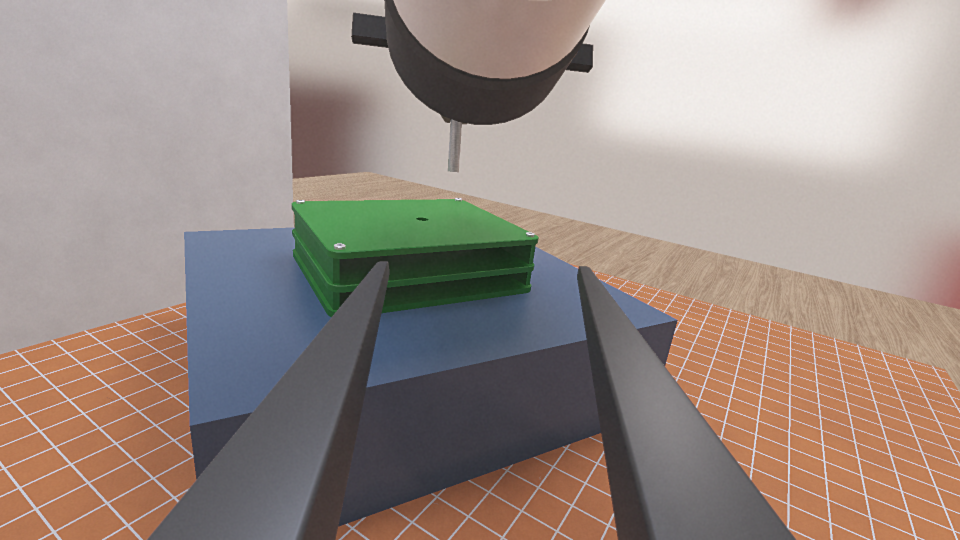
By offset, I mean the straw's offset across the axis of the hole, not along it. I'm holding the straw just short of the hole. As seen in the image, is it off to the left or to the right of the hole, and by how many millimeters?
To the right, 16.0 mm
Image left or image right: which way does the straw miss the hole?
Image right
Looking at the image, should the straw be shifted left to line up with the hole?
Yes
